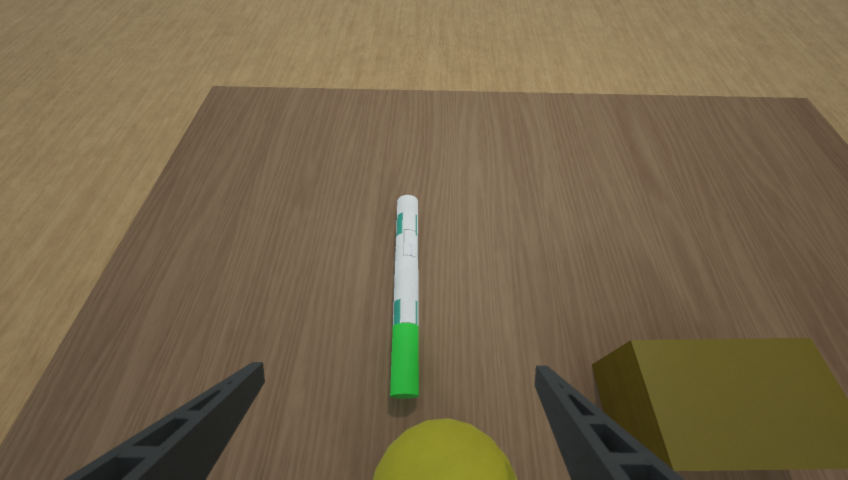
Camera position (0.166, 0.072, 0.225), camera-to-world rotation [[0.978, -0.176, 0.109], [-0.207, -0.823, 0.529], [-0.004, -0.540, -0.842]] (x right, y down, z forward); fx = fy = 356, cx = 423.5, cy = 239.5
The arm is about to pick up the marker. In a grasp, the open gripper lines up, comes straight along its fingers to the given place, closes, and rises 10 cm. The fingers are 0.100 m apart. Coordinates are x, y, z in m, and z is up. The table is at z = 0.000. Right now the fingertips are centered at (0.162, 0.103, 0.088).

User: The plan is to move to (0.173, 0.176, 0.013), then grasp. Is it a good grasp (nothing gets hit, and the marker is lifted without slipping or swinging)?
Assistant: Yes

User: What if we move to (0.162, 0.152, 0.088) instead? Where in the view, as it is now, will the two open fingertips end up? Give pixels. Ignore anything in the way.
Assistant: (267, 258) and (493, 260)

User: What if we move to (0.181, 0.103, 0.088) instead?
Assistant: (314, 360) and (581, 363)
